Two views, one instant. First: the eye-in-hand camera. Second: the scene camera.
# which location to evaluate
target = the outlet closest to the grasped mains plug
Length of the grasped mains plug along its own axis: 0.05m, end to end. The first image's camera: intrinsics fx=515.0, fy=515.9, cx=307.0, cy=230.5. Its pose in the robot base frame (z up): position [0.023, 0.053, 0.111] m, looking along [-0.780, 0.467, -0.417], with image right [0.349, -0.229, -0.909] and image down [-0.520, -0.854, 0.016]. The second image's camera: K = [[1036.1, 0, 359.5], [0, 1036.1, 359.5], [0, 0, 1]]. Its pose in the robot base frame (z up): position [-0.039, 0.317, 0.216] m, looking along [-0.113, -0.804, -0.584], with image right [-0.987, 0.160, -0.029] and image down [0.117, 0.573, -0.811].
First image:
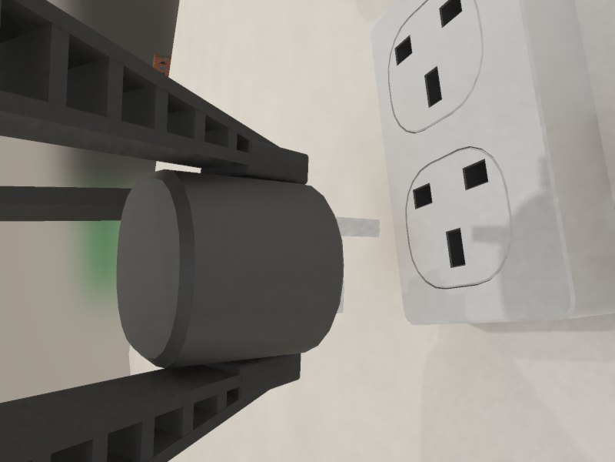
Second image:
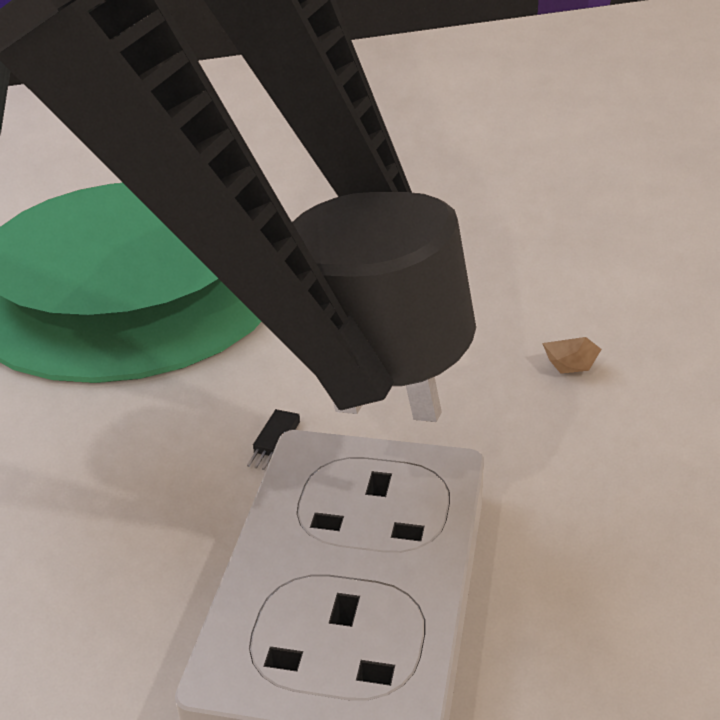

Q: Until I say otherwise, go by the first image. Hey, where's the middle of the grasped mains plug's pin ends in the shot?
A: (341, 265)
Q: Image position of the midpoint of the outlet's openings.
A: (451, 220)
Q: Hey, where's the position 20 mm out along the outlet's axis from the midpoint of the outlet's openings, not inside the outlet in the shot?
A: (389, 221)
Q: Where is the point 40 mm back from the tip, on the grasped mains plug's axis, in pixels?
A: (189, 265)
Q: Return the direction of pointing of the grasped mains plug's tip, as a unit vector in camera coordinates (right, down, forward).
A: [0.83, 0.04, 0.56]
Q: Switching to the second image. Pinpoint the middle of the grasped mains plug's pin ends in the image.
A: (401, 390)
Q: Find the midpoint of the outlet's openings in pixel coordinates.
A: (373, 502)
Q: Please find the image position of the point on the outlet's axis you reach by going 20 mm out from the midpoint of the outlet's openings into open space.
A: (372, 446)
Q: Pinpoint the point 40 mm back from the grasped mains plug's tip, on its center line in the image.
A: (371, 260)
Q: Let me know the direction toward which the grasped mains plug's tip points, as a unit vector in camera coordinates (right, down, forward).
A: [0.20, 0.80, 0.56]
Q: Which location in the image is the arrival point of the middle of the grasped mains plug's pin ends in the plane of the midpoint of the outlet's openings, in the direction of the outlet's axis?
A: (401, 480)
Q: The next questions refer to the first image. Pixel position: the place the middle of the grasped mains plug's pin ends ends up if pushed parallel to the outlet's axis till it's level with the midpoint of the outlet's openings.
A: (442, 260)
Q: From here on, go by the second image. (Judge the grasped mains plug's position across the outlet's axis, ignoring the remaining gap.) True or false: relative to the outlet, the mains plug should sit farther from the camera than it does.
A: False
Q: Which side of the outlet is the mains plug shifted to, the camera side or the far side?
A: The far side, 8.8 mm.
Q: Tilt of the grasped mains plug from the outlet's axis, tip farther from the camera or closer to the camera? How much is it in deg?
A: Closer, 1°
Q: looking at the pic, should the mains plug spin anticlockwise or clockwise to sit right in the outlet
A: anticlockwise
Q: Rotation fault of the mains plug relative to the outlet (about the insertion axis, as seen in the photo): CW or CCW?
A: CW
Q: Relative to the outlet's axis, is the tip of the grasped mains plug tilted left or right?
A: Right
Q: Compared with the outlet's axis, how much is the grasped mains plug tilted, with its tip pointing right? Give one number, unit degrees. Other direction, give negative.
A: 10
